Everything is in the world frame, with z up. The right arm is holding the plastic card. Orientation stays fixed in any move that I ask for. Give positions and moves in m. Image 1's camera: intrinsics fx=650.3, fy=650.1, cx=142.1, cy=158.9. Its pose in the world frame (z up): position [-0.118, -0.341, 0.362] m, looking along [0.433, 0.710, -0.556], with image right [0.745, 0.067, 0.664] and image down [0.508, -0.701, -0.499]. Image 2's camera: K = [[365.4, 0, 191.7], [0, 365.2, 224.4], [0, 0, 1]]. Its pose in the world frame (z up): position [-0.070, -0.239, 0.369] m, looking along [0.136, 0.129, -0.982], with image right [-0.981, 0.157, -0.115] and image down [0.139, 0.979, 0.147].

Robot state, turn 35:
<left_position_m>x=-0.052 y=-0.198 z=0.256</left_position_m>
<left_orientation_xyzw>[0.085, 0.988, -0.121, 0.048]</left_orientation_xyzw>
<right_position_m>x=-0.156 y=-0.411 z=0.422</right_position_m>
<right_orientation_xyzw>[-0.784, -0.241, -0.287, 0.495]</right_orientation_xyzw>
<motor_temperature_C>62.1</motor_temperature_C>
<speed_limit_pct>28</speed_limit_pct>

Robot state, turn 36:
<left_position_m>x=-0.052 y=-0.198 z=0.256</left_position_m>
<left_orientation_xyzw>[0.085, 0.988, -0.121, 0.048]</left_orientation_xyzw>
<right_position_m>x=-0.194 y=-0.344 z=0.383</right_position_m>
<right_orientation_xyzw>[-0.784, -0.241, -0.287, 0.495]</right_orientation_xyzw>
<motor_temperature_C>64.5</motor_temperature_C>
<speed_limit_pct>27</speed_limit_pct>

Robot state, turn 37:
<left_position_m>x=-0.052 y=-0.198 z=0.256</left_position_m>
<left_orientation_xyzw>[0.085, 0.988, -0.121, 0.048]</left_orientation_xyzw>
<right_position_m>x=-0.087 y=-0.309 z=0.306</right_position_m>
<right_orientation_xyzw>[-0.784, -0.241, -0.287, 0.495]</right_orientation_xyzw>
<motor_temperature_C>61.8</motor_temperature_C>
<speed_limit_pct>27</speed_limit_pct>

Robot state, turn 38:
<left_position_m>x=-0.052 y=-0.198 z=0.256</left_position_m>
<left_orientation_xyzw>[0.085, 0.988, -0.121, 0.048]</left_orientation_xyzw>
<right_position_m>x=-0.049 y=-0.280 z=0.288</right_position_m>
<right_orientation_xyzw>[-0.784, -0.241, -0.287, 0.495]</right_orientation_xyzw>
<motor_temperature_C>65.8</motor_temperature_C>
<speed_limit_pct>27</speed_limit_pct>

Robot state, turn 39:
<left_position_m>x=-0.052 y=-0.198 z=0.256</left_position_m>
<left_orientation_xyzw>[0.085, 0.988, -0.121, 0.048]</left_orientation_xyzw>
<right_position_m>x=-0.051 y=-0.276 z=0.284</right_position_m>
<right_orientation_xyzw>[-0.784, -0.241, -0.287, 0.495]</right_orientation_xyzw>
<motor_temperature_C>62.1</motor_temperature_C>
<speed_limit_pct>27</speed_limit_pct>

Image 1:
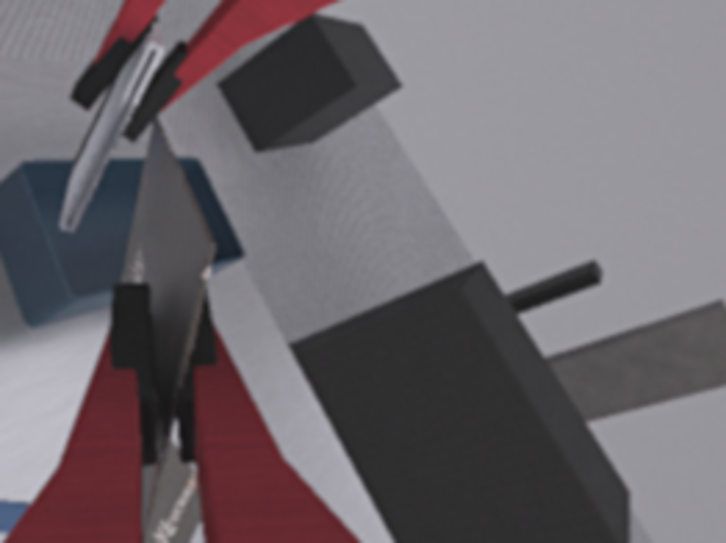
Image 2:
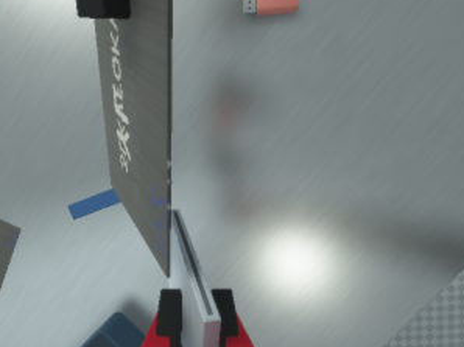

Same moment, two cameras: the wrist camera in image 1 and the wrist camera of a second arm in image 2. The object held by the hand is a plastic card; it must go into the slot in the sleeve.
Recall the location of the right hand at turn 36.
x=-0.194 y=-0.344 z=0.383
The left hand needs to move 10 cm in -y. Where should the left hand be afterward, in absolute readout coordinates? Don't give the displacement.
x=-0.052 y=-0.298 z=0.256
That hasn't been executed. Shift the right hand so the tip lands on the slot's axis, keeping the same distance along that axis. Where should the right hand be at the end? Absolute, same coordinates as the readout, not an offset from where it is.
x=-0.068 y=-0.269 z=0.292
